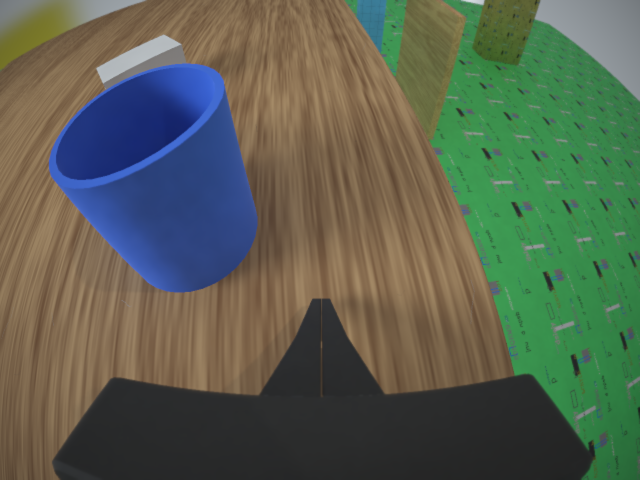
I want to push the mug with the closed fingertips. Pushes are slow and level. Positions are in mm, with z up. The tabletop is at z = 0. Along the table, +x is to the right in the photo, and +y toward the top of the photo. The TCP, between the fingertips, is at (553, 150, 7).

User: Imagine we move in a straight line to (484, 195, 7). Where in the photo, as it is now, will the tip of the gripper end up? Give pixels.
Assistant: (188, 217)

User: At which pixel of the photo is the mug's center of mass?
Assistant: (163, 182)

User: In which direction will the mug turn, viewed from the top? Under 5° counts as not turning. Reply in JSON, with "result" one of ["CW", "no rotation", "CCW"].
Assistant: {"result": "no rotation"}
